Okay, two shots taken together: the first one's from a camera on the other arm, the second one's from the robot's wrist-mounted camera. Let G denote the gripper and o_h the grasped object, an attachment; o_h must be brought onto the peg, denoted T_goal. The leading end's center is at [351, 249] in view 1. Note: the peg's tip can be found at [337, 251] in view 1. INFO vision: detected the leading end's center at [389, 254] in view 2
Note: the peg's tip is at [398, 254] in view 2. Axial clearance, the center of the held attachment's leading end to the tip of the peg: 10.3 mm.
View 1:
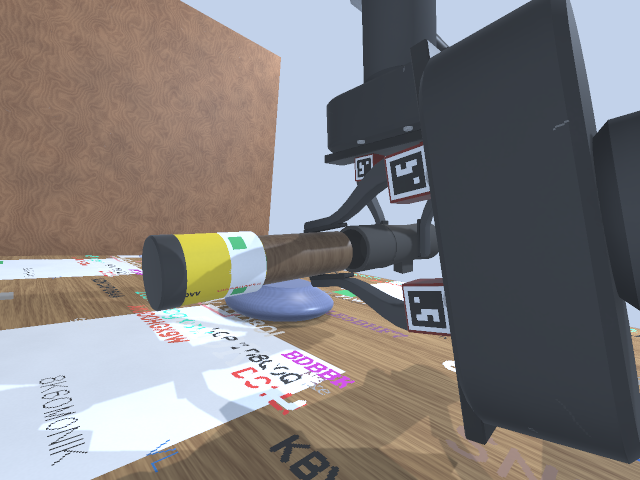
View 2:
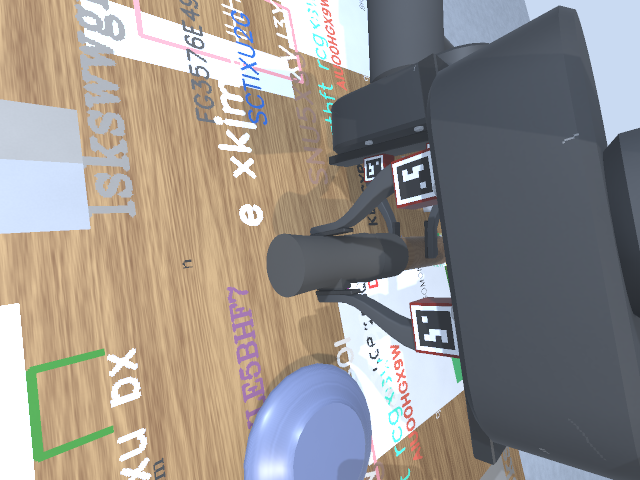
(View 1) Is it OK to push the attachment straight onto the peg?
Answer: Yes. It's lined up and straight, so slide it straight on.
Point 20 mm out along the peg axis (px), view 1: [362, 248]
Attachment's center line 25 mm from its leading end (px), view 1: [379, 245]
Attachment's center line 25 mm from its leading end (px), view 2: [362, 257]
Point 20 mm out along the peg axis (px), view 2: [379, 256]
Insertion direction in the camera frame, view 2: [0.72, -0.03, 0.69]
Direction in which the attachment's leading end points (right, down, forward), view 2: [0.73, -0.02, 0.69]
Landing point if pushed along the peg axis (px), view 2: [399, 253]
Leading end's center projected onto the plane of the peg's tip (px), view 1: [337, 250]
